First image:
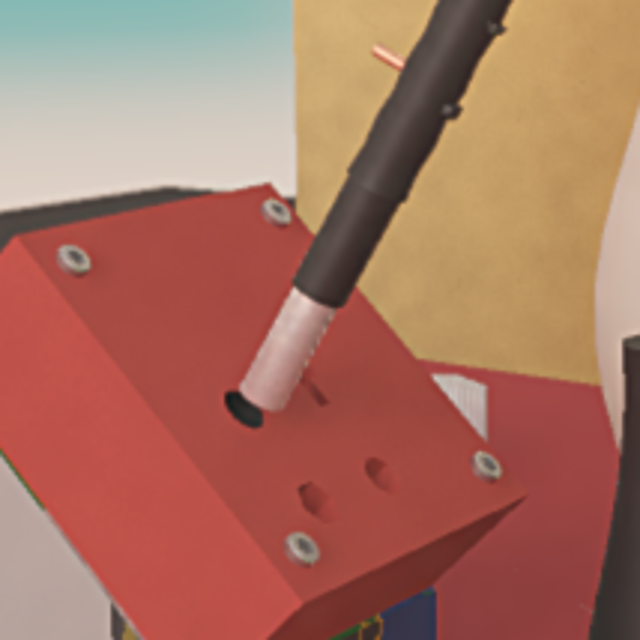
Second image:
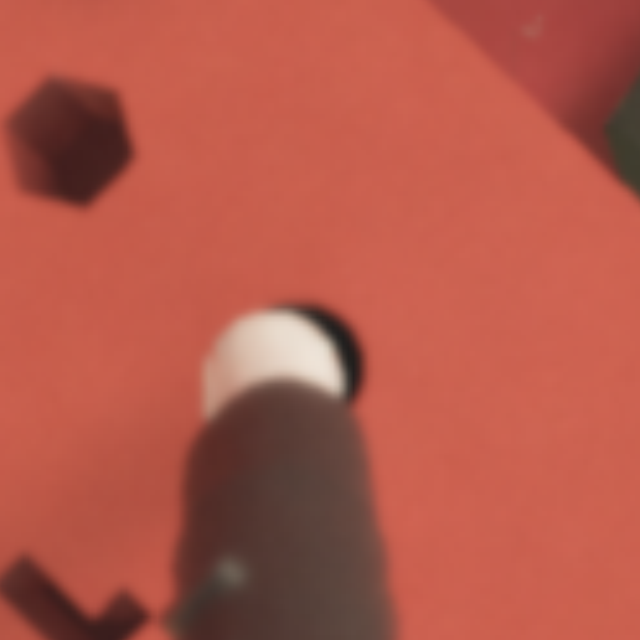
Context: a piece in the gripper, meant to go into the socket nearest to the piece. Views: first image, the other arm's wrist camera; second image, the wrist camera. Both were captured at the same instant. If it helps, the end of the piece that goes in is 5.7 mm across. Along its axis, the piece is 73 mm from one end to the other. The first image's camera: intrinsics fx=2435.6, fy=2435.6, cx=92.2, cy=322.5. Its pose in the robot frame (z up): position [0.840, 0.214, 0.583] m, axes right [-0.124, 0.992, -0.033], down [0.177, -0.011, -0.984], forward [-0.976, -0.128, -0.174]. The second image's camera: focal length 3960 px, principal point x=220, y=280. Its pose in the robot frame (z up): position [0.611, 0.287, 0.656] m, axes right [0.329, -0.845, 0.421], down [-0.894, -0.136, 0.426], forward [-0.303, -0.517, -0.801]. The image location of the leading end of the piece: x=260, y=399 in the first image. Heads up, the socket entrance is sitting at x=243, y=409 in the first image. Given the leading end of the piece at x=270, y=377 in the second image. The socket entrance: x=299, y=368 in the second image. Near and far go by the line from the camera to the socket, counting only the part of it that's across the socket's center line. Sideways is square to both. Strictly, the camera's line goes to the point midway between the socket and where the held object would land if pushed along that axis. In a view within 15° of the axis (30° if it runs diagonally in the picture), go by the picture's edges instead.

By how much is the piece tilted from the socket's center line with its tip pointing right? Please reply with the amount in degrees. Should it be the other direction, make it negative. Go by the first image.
+14

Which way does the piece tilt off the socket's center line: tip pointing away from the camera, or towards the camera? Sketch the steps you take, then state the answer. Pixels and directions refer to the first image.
If it were straight, the piece would be seen about 59° from end-on
It's seen about 72° from end-on
Its tail end leans 72 - 59 = 13° away from the camera, so its tip points towards the camera
So: Towards

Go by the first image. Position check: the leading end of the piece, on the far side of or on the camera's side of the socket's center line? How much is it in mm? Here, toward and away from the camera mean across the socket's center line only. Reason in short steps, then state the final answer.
Tip at x=260, y=399, socket at x=243, y=409
Gap along the axis ≈ 2.0 mm
Pushed straight in, it lands at x=250, y=409
Its miss has a component of 4.4 px away from the camera
Scale that way ≈ 4.42 px/mm
Offset = 4.4 / 4.42 = 1.0 mm
So: 1.0 mm to the far side
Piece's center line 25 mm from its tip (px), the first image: x=358, y=218
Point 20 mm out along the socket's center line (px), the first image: x=345, y=301
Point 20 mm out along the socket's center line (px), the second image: x=249, y=331
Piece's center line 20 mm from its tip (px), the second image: x=277, y=501
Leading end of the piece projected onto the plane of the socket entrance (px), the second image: x=275, y=380

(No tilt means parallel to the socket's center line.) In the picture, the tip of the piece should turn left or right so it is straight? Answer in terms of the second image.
right
